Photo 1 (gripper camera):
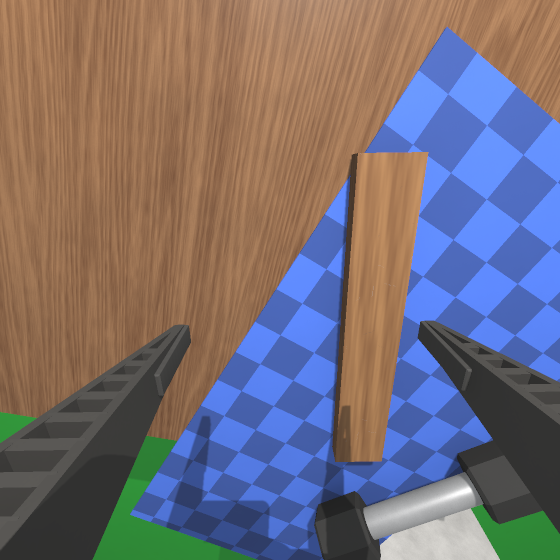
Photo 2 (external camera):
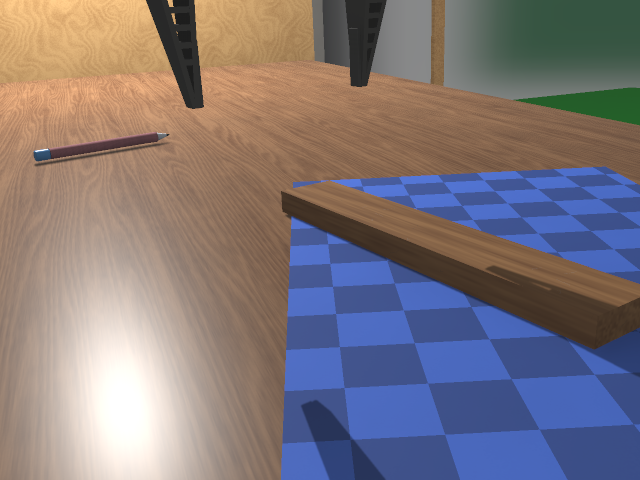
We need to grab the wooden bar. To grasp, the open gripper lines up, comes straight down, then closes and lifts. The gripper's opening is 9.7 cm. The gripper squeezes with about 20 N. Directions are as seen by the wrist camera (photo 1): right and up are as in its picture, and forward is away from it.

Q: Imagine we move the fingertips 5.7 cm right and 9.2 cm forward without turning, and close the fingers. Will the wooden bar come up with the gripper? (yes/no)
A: yes

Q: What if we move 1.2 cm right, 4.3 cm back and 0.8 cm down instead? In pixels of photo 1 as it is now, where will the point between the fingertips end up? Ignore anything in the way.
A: (360, 386)

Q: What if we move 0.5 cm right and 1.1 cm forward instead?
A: (312, 327)

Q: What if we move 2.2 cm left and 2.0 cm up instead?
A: (251, 285)

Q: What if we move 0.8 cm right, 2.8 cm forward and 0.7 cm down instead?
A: (315, 335)
